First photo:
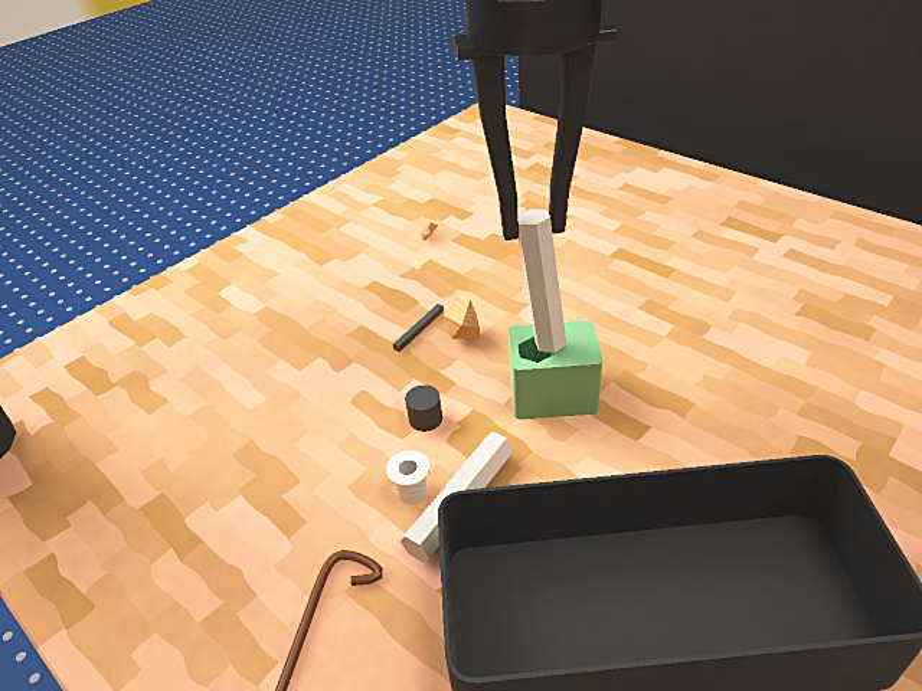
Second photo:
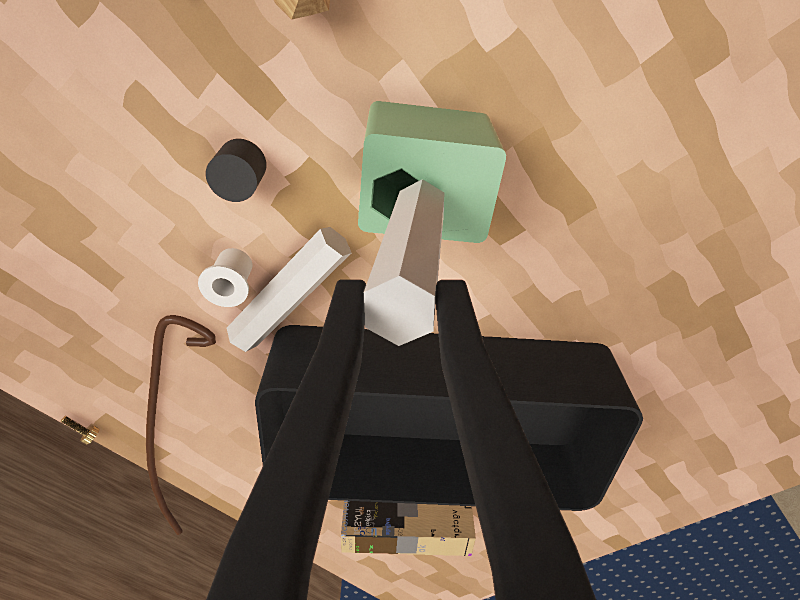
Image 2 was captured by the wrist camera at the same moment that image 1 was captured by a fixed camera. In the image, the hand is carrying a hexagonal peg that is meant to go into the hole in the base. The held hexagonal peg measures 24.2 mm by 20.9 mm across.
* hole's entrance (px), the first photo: [535, 349]
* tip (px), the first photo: [550, 343]
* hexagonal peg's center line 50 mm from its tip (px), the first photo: [542, 285]
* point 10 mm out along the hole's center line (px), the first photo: [535, 339]
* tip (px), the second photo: [421, 204]
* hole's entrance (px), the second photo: [398, 197]
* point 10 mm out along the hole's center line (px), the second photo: [398, 206]
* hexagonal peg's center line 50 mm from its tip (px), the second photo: [413, 244]
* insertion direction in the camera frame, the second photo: [0.00, -0.58, 0.81]
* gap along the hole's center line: 5.0 mm
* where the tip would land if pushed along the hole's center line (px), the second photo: [421, 199]
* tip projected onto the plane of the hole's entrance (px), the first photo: [550, 348]

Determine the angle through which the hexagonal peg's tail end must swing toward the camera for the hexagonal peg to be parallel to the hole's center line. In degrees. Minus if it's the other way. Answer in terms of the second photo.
-8

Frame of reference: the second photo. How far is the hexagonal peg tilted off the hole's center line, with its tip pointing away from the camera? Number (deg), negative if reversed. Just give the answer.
8

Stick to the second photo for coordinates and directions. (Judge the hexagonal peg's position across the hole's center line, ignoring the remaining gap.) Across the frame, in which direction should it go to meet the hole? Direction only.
left

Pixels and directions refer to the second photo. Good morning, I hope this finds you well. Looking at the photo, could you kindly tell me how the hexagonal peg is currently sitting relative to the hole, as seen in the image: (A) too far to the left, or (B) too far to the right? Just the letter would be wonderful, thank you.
B

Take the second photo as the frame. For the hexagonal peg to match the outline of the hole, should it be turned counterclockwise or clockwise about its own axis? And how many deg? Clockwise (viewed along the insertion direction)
clockwise, 6°

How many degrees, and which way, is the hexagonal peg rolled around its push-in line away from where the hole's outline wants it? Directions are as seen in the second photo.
6° counterclockwise.

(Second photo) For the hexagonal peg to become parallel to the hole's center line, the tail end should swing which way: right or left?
right

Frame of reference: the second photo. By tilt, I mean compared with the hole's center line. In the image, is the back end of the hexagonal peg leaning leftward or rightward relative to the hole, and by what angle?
Leftward, 6°

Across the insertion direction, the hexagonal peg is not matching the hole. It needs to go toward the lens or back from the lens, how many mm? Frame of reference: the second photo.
Toward the lens, 1.8 mm.

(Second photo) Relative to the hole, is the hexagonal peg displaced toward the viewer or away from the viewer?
Away from the viewer

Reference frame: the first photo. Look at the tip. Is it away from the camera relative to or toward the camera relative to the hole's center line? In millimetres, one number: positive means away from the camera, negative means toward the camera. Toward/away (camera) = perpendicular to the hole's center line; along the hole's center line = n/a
1.3

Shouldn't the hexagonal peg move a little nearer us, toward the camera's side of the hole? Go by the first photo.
Yes
